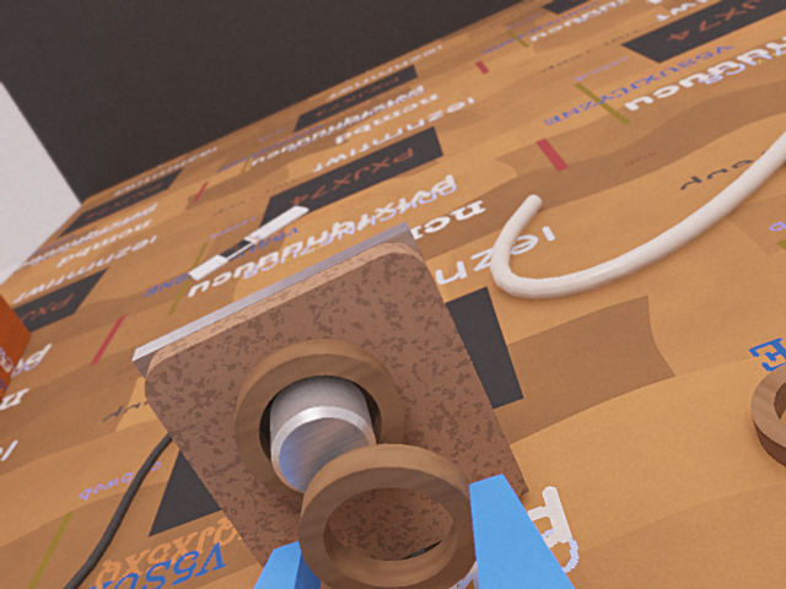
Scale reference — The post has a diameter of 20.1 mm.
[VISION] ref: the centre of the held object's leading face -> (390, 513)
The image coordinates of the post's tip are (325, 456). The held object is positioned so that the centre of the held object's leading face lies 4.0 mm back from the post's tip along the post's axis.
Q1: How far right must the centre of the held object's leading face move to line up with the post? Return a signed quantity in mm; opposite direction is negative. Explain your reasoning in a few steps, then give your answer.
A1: Leading end at (390, 513), post at (325, 456)
Gap along the axis ≈ 4.0 mm
Pushed straight on, it lands at (387, 500)
Its miss has a component of 52.5 px right
Scale that way ≈ 5.21 px/mm
Offset = 52.5 / 5.21 = 10.1 mm
Answer: -10.1
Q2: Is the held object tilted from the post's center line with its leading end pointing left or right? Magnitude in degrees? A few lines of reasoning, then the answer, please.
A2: Leading end at (390, 513)
10 mm back along its center line: (390, 553)
If it were straight, that would be at (399, 549)
The difference has a component of 9.5 px left
At about 5.56 px/mm, that's 9.5 / 5.56 = 1.7 mm
Its tail end leans asin(1.7 / 10) = 10° that way, so its leading end points right
Answer: Right, 10°
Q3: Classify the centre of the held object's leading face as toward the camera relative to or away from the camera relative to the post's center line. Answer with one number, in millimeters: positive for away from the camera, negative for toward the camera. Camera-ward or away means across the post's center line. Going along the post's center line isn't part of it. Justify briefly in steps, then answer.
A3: Leading end at (390, 513), post at (325, 456)
Gap along the axis ≈ 4.0 mm
Pushed straight on, it lands at (387, 500)
Its miss has a component of 56.6 px away from the camera
Scale that way ≈ 4.27 px/mm
Offset = 56.6 / 4.27 = 13.3 mm
Answer: 13.3
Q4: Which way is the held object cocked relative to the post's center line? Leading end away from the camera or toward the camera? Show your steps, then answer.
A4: If it were straight, the held object would be seen about 40° from end-on
It's seen about 43° from end-on
Its tail end leans 43 - 40 = 3° away from the camera, so its leading end points toward the camera
Answer: Toward
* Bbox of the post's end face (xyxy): [279, 417, 370, 494]
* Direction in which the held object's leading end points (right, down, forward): [0.00, -0.45, 0.89]
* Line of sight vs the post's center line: 35°
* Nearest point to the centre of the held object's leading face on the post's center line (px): (326, 468)
